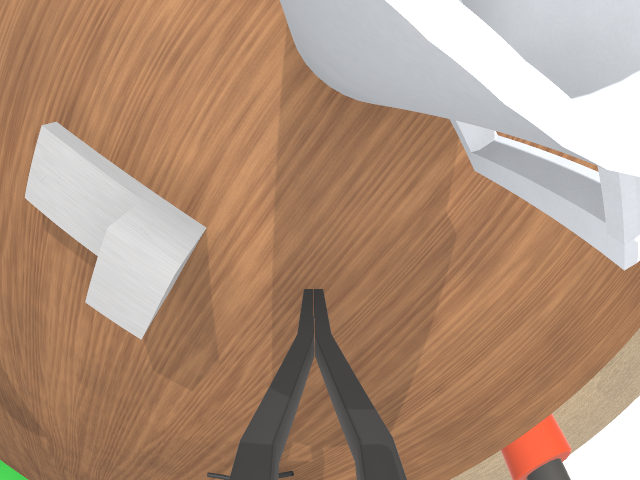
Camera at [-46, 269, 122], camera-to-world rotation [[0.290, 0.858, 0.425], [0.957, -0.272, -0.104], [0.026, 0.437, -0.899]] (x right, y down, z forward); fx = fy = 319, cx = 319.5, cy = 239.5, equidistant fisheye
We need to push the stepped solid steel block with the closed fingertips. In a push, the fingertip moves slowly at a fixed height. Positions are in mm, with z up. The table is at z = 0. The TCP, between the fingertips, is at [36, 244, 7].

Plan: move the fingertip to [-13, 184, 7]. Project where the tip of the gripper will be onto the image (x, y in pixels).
[149, 244]

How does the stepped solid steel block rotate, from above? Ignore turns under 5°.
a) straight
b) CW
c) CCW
a
